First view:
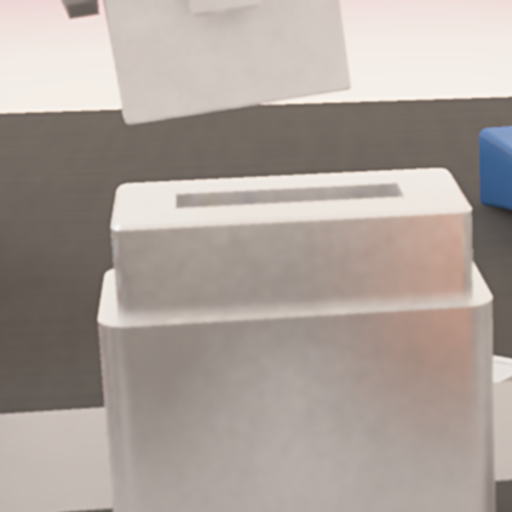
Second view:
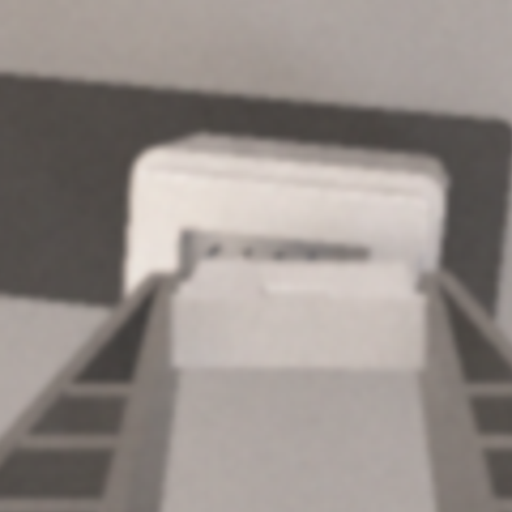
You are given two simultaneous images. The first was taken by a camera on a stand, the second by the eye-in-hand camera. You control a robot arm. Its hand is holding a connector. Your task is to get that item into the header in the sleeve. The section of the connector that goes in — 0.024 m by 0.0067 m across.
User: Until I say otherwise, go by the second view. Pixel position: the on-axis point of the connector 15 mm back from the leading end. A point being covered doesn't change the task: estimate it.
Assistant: [299, 316]

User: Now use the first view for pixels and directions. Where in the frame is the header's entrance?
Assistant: [289, 195]

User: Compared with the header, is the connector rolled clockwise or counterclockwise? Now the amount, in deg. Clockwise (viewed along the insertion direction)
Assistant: 5 deg counterclockwise

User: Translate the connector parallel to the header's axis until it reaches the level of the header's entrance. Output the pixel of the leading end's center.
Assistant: [242, 196]

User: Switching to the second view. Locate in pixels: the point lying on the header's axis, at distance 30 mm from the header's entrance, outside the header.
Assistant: [232, 311]

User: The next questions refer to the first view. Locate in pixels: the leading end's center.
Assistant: [236, 102]

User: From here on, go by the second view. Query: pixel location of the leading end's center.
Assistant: [301, 289]

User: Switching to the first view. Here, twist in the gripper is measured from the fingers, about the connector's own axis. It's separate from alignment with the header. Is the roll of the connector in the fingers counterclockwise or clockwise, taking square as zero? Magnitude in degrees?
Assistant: 0 deg

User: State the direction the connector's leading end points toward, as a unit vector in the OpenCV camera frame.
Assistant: [0.12, 0.95, 0.29]

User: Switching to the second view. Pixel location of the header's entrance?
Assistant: [271, 264]

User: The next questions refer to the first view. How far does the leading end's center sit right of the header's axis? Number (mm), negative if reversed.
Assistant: -5.1

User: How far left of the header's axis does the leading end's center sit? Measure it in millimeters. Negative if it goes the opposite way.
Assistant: +5.1

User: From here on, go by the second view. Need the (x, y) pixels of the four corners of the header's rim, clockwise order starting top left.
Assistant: [178, 227], [370, 246], [365, 302], [175, 282]

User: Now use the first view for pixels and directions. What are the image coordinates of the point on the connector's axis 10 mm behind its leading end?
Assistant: [222, 9]

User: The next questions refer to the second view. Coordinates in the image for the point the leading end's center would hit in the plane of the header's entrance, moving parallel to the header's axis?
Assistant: [310, 274]

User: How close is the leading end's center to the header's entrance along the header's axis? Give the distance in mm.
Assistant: 10.2 mm

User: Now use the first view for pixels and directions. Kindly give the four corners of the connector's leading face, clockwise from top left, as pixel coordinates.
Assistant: [122, 115], [342, 80], [352, 90], [126, 125]

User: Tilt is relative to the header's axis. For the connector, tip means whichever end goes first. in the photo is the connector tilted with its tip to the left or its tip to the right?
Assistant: right

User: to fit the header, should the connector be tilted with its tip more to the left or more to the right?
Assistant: left

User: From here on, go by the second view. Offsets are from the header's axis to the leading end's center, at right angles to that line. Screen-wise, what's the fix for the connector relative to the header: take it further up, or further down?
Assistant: Take it further up on the screen.

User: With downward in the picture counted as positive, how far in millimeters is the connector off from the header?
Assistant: +1.2 mm
